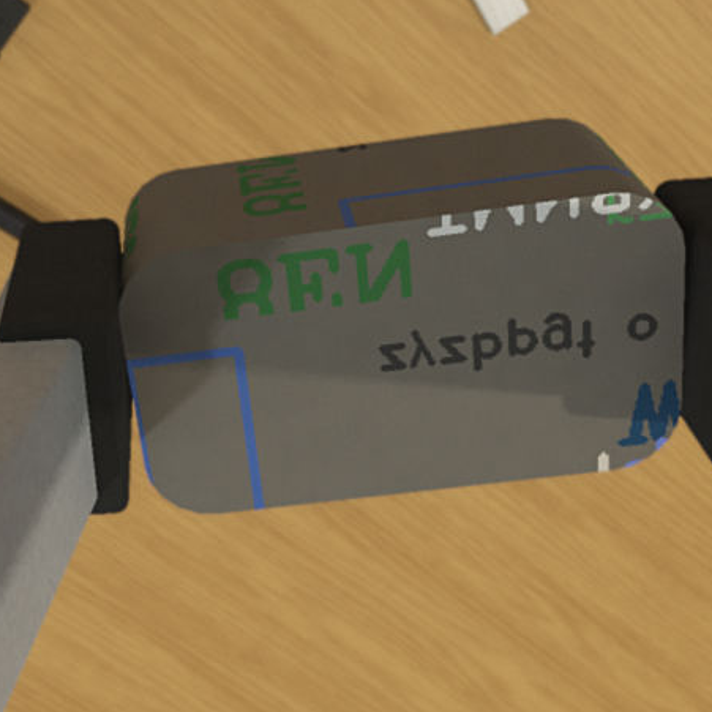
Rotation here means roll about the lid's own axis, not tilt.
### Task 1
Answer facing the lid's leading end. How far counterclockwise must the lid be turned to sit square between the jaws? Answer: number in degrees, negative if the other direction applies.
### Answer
4
